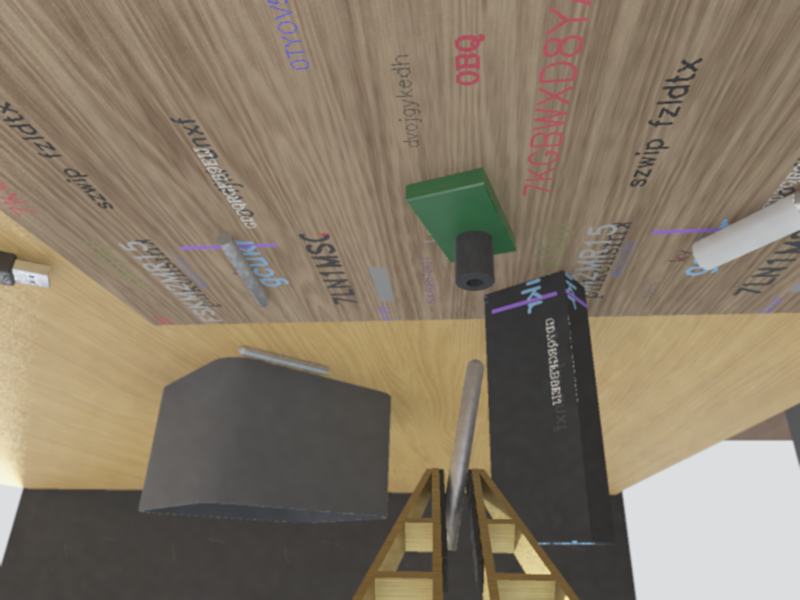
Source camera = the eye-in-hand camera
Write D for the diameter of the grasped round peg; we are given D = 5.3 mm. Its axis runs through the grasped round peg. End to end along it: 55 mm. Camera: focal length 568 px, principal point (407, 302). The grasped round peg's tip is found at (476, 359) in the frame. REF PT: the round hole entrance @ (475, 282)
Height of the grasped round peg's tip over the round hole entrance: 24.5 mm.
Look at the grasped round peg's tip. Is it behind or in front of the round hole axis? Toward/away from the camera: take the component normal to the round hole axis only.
behind
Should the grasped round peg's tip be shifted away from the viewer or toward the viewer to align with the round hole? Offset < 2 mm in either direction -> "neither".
toward
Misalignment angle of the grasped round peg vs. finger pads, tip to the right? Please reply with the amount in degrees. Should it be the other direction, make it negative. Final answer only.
11
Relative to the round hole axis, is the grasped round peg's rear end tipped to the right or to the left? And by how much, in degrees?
left, 10°
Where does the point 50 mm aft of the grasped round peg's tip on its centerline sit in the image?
(449, 530)
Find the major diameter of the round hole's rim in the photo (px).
17 px
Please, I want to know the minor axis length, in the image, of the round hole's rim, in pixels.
8 px
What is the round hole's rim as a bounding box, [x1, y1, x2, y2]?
[466, 279, 483, 286]
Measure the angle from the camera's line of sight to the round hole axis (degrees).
64°
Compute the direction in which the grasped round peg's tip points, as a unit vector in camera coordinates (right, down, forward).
[0.20, -0.90, 0.39]
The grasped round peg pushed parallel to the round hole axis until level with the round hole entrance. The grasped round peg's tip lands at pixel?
(474, 288)
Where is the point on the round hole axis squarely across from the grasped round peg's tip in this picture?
(477, 355)
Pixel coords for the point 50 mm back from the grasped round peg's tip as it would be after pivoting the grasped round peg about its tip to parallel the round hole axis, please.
(481, 534)
